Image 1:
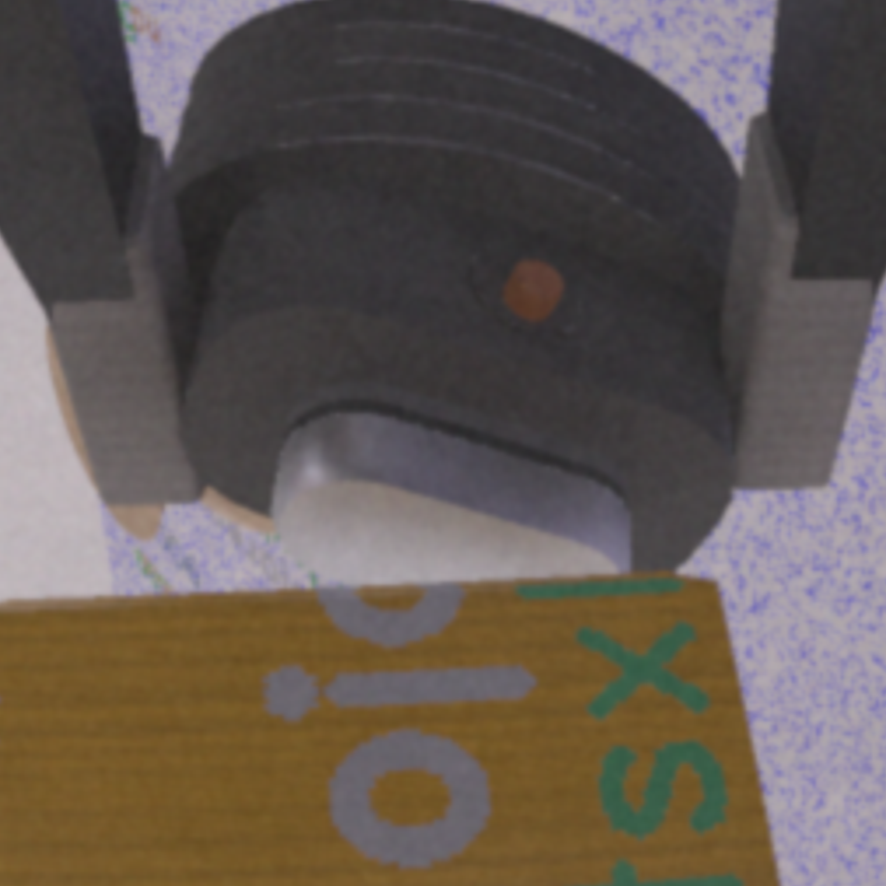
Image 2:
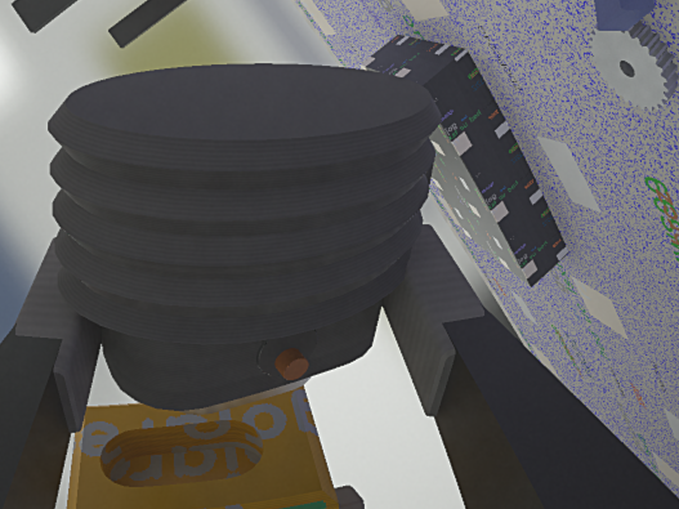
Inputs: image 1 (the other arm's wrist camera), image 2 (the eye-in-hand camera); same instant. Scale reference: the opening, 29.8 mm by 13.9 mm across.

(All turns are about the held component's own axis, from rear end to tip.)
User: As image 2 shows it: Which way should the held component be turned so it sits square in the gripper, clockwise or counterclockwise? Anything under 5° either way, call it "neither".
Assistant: Clockwise
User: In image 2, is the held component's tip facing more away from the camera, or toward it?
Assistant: Away
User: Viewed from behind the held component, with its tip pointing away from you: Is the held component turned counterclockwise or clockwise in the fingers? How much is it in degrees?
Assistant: Counterclockwise, 22.6°
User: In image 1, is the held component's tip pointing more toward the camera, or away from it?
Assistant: Toward
